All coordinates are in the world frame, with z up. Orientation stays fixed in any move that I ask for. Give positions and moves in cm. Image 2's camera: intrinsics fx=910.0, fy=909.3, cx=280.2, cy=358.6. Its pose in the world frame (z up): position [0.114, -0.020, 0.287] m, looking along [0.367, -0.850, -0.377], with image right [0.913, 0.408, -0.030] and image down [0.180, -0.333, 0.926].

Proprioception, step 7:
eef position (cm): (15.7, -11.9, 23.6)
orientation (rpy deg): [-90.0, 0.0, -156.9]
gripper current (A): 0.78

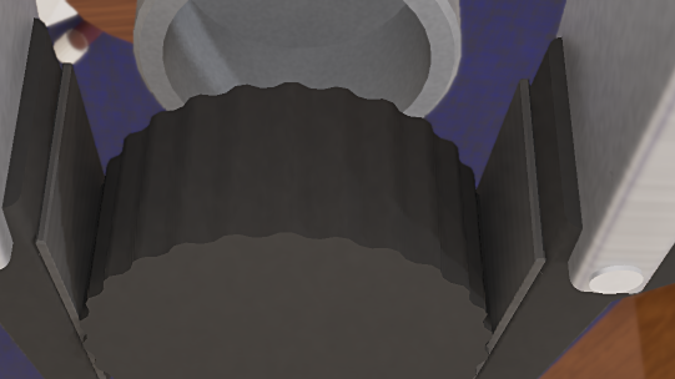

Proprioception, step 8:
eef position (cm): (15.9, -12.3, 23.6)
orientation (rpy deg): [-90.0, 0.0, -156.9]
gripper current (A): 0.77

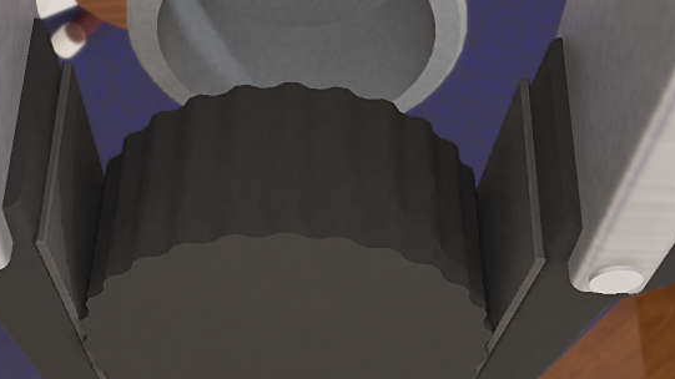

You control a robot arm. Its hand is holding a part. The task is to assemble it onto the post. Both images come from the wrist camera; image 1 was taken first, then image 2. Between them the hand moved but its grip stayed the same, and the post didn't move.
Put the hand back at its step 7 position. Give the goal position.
(15.7, -11.9, 23.6)
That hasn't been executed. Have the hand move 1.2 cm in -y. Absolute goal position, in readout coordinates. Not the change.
(15.9, -13.5, 23.6)
